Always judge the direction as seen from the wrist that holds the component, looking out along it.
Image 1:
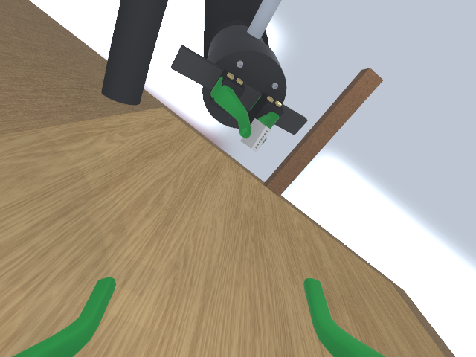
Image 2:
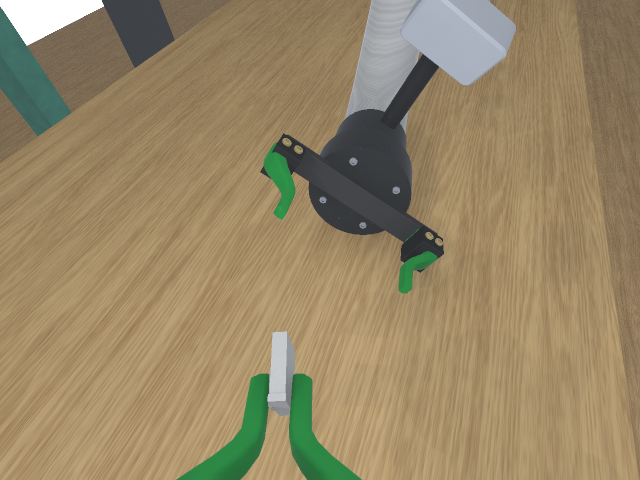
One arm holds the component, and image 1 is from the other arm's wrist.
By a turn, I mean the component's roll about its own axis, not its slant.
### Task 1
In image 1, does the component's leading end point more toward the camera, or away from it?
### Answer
Toward
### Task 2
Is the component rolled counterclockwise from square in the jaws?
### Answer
Yes
